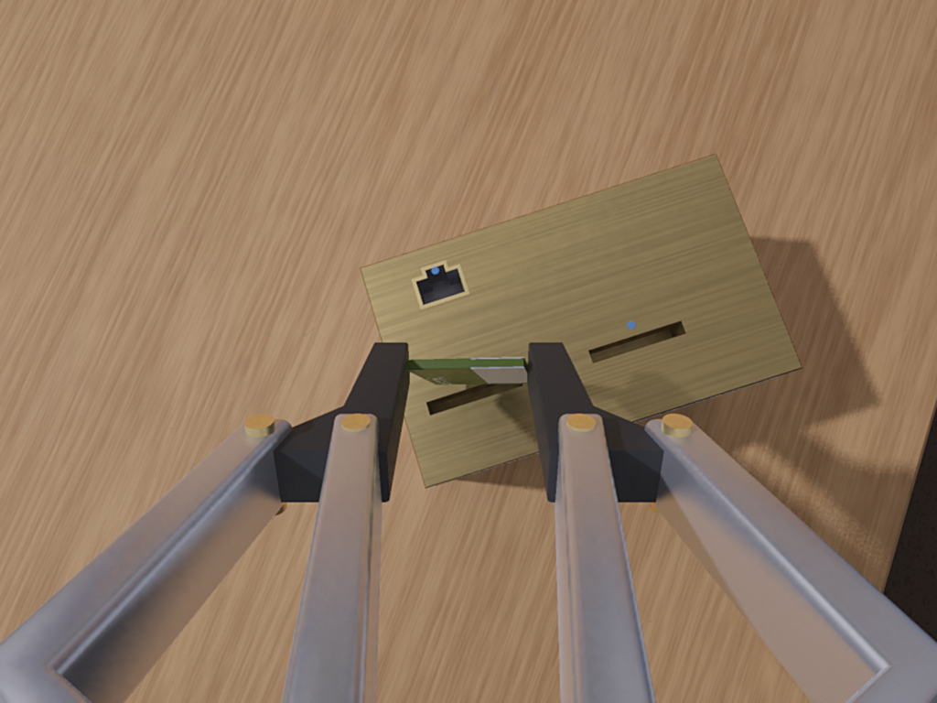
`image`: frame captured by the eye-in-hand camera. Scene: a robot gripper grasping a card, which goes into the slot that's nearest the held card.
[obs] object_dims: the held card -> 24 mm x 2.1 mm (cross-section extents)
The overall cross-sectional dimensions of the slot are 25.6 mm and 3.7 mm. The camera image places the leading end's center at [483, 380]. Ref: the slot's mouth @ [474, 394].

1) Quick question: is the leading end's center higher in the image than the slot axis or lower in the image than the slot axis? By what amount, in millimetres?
higher, 2.6 mm
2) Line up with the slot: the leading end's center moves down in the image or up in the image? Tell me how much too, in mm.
down, 2.6 mm
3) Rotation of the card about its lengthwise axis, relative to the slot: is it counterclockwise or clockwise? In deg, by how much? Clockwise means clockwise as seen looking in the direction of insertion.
clockwise, 17°
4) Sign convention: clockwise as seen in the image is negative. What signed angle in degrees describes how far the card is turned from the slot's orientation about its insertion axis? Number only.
-17
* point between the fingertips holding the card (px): [468, 363]
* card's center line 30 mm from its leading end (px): [465, 364]
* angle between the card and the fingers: 35°
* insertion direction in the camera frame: [0.05, 0.15, 0.99]
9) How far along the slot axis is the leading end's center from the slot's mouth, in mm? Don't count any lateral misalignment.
Hard to tell from nearly end-on: roughly 0 to 15 mm. A look from the side would settle it.
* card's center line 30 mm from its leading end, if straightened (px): [478, 364]
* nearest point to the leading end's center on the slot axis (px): [472, 390]
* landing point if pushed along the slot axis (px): [484, 383]
